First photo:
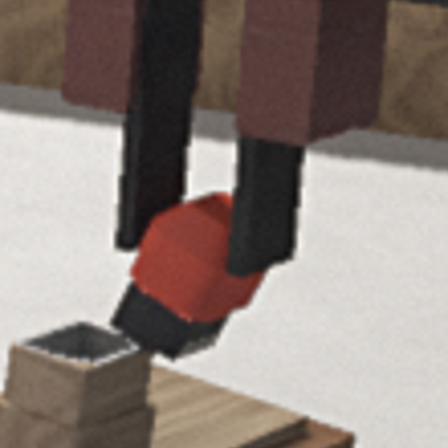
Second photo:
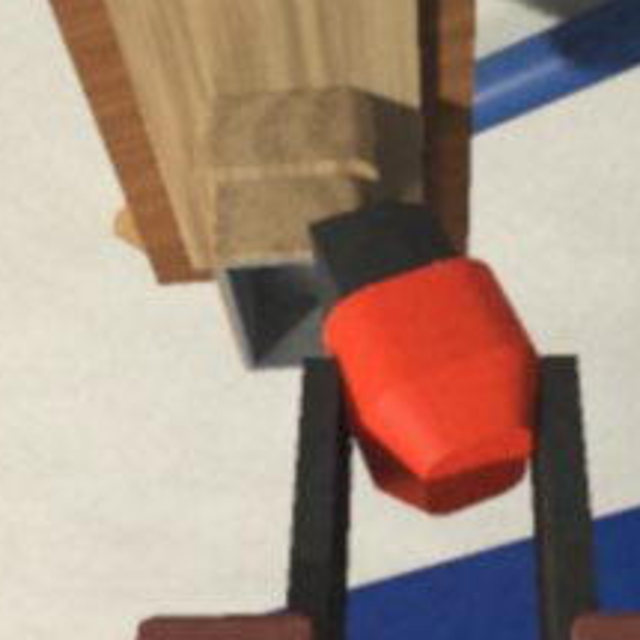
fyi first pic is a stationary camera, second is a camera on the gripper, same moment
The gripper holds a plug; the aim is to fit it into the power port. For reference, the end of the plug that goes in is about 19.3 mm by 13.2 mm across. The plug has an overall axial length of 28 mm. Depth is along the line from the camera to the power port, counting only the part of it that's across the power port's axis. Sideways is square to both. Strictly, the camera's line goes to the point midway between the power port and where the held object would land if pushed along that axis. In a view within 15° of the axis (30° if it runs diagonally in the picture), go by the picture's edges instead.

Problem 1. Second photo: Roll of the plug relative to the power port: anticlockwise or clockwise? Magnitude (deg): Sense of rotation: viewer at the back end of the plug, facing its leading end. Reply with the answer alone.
0°
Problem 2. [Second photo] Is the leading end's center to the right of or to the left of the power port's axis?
right
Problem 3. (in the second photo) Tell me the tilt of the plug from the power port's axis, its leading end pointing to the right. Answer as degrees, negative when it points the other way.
-17
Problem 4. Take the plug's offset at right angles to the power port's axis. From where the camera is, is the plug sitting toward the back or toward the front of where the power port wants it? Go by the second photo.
front
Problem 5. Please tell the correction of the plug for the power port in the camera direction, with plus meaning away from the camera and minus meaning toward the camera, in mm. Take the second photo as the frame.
+12.0 mm
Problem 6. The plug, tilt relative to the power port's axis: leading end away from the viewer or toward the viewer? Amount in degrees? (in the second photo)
2° away
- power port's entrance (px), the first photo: (83, 343)
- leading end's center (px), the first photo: (164, 334)
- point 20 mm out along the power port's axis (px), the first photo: (98, 240)
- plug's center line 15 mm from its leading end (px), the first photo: (199, 268)
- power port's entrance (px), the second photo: (299, 316)
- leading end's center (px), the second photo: (374, 263)
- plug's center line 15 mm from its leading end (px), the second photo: (427, 370)
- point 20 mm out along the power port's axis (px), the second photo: (303, 466)
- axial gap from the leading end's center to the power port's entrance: 2.1 mm
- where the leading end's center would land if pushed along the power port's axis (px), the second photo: (373, 248)
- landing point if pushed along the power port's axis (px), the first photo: (163, 345)
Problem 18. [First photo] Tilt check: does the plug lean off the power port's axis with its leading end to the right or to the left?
left
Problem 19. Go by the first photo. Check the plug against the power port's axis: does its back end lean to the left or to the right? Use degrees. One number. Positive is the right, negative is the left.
15
